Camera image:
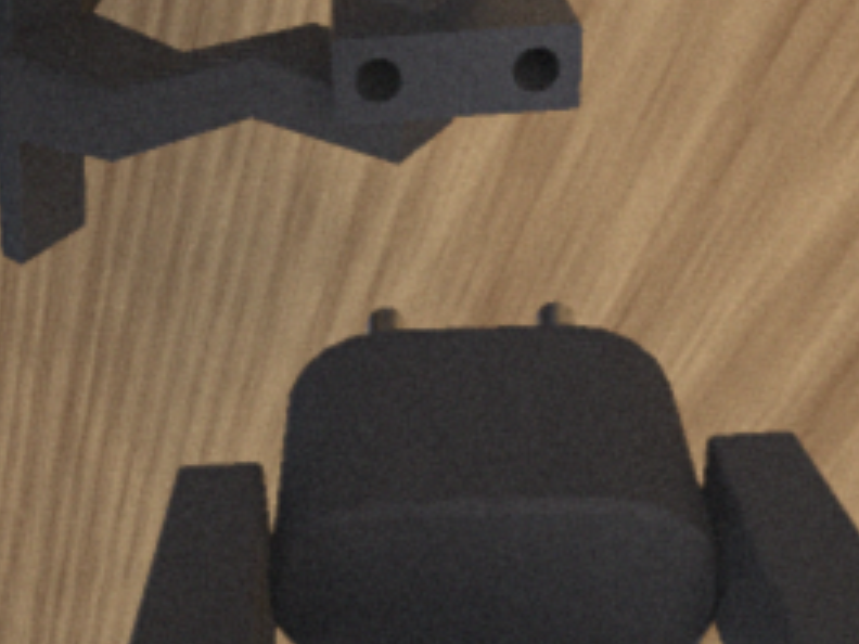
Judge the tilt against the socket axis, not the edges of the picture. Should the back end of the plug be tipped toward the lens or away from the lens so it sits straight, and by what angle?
Toward the lens, 3°

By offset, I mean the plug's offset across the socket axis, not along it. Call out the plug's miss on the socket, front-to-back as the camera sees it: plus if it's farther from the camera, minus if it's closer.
+20.2 mm

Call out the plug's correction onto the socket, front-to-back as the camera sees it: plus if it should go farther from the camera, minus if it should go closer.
-20.2 mm

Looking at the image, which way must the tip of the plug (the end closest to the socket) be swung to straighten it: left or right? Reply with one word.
left

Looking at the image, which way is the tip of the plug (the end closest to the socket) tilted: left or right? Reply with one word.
right

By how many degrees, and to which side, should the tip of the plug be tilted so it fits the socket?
4° to the left

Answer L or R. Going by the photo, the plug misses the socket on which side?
L

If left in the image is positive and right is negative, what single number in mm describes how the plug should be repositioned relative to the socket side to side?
-4.5 mm

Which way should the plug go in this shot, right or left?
It should go right.
